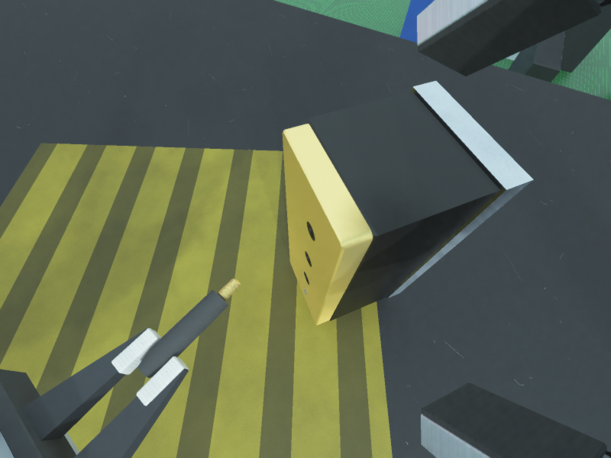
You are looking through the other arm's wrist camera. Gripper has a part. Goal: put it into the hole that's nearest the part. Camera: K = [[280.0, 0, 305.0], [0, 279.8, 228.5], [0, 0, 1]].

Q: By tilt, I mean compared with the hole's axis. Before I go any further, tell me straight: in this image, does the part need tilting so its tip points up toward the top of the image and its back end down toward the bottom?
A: No
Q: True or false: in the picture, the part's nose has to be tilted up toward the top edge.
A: False
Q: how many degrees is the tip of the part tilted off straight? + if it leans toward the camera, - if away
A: -15°
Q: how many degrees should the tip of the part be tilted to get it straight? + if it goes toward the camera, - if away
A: +15°
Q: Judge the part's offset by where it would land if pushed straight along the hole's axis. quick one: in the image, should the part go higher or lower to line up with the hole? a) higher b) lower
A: a
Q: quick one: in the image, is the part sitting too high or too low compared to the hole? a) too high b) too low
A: b
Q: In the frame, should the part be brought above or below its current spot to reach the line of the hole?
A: Above
